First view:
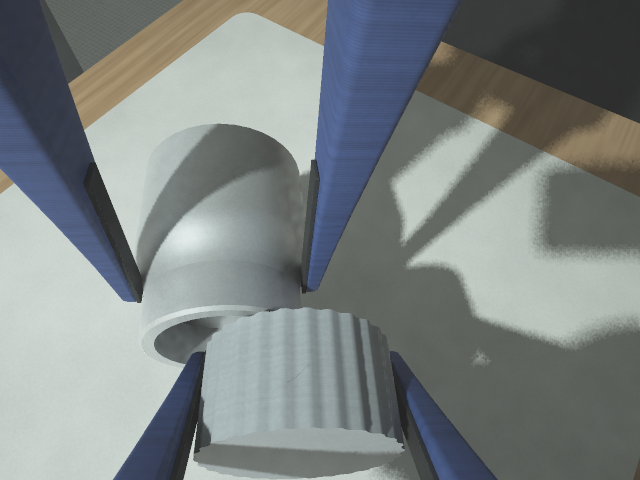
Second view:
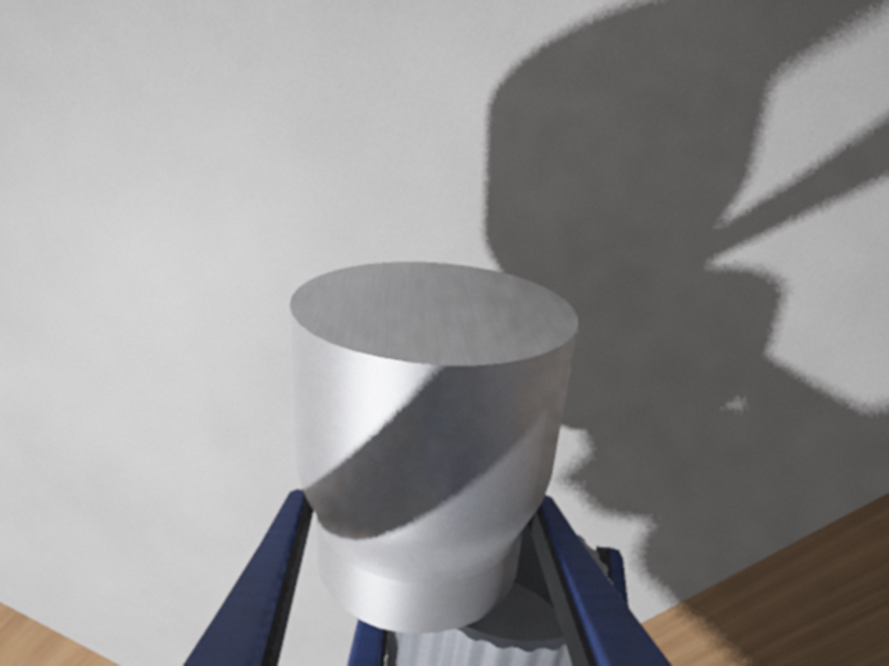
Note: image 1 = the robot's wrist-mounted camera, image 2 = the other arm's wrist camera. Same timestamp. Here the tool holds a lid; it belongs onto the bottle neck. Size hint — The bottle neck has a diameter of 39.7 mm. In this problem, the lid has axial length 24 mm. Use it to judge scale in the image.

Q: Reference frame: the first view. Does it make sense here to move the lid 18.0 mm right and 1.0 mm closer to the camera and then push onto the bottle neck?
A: No. That move goes the wrong way. Tilt the lid's rear end 4.3° right and 4.2° farther from the camera, pivoting on its leading end. Move the lid 18.0 mm left and 1.0 mm closer to the camera. Then guide it straight on.
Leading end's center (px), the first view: (298, 352)
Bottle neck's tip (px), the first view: (224, 344)
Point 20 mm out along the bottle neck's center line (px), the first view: (223, 431)
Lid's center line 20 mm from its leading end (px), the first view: (299, 438)
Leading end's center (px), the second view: (504, 562)
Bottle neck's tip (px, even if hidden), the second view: (417, 551)
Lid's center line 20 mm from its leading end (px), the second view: (488, 637)
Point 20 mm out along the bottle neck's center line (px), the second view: (412, 624)
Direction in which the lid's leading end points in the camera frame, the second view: [0.14, -0.94, -0.32]
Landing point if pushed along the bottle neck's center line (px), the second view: (505, 549)
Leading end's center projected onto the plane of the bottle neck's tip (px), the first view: (297, 340)
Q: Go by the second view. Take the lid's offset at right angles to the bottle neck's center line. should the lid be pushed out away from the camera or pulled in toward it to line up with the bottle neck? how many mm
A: pulled in toward the camera, 3.8 mm
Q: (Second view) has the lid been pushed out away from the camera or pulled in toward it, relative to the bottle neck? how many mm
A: pushed out away from the camera, 3.8 mm
